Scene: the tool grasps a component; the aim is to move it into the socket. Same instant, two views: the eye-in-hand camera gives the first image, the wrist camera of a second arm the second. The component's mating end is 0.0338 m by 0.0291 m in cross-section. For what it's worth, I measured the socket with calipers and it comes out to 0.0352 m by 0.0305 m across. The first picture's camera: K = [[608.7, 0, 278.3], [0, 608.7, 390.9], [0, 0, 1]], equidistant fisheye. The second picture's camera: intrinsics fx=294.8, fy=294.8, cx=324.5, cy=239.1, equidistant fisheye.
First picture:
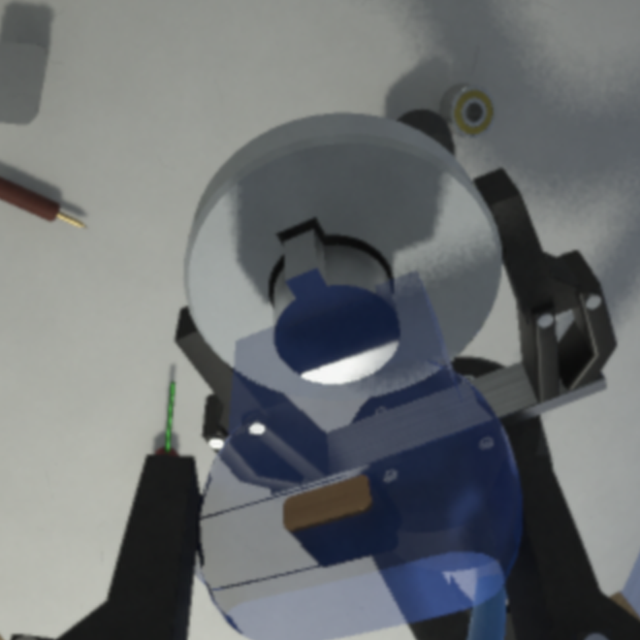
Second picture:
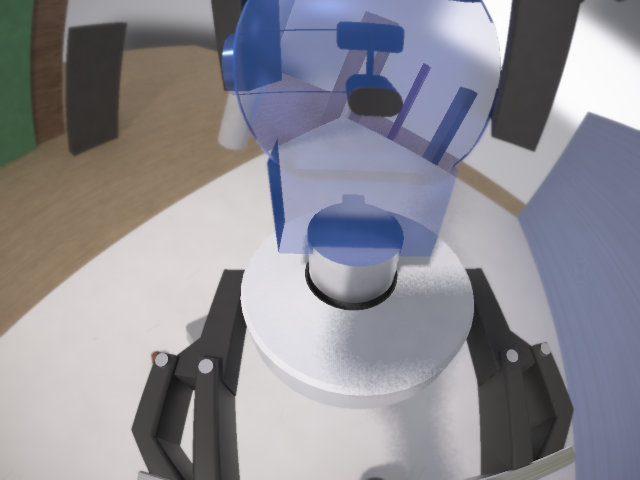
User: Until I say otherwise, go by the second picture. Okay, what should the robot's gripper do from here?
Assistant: It's lined up and straight, so slide it straight in.
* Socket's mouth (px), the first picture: (331,289)
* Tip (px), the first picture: (332,292)
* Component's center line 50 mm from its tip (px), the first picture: (348,445)
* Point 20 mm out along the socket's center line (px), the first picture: (337,340)
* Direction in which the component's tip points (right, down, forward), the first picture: [0.00, -0.70, 0.71]
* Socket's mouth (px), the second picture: (351,271)
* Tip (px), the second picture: (351,269)
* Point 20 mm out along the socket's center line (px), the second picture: (356,227)
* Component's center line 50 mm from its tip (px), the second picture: (365,127)
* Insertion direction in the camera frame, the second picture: [0.00, 0.74, 0.68]
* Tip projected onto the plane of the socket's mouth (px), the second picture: (351,272)
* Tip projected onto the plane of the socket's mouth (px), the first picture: (331,289)
